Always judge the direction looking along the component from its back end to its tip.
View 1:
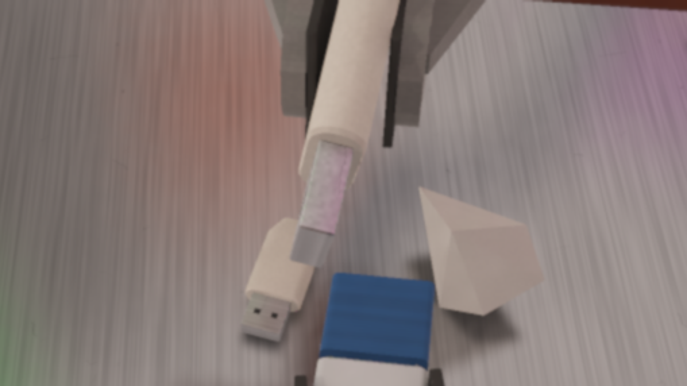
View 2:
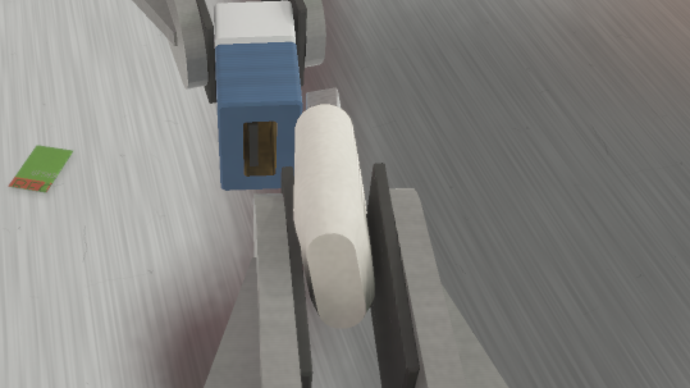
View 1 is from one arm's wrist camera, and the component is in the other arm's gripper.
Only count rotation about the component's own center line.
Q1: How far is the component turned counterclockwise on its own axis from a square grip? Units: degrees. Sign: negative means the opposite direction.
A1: 10
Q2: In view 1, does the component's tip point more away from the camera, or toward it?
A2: toward
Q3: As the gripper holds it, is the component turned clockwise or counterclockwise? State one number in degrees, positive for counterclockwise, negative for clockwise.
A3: 10
